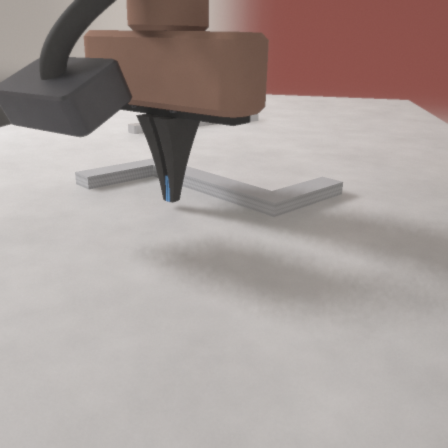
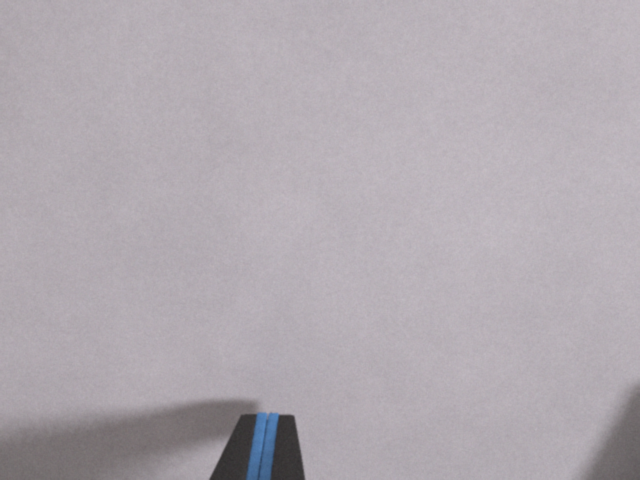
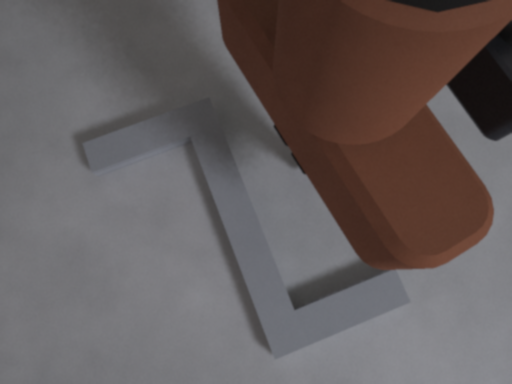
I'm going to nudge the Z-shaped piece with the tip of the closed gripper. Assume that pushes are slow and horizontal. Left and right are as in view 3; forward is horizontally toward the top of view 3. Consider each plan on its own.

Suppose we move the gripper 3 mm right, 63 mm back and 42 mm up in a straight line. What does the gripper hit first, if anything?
Nothing

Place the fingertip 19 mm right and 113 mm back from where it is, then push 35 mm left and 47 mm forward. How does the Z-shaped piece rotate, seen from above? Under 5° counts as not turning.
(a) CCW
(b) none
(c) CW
b

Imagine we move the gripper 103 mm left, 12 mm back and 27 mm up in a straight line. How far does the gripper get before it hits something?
All the way

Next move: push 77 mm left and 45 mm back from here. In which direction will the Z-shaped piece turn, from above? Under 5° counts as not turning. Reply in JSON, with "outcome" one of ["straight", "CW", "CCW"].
{"outcome": "CCW"}

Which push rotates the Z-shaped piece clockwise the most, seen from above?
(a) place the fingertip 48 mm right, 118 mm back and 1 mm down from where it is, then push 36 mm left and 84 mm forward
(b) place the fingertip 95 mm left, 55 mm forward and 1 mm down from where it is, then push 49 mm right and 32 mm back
(b)

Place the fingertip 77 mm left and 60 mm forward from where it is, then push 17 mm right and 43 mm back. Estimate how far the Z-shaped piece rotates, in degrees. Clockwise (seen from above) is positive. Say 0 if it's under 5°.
0
